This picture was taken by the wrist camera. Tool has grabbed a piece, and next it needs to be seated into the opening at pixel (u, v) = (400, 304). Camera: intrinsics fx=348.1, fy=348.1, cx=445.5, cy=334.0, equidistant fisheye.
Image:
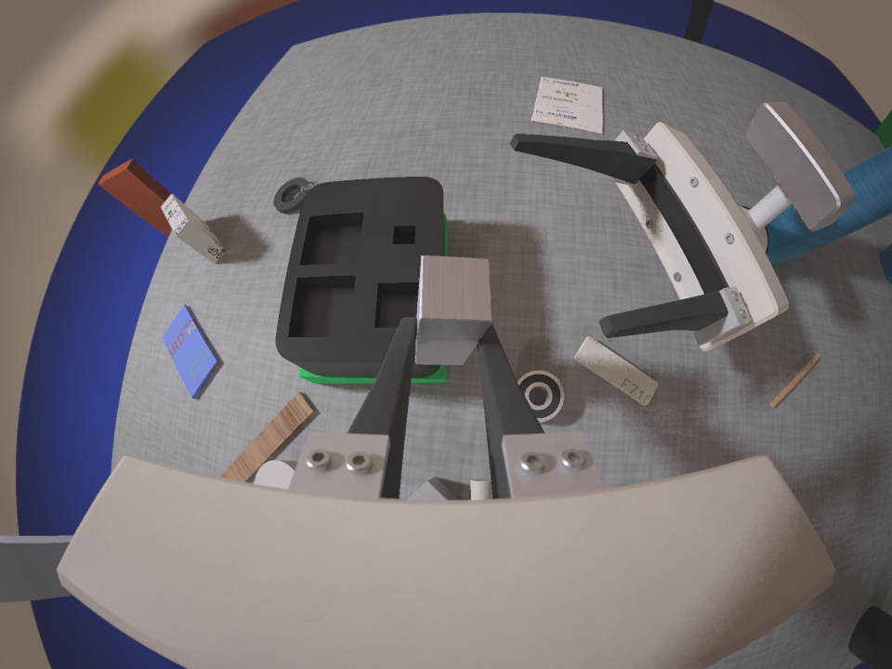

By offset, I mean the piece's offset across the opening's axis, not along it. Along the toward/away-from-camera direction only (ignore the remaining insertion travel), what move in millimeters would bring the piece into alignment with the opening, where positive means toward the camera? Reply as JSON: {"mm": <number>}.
{"mm": -23.7}
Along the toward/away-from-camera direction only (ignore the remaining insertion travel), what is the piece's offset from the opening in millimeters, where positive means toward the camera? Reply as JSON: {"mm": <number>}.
{"mm": 23.7}
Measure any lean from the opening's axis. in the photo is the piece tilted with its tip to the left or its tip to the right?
left
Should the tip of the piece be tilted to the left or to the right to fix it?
The tip should be tilted to the right.
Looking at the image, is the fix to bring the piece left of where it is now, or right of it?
The fix is to bring it left.
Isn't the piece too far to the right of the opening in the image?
Yes
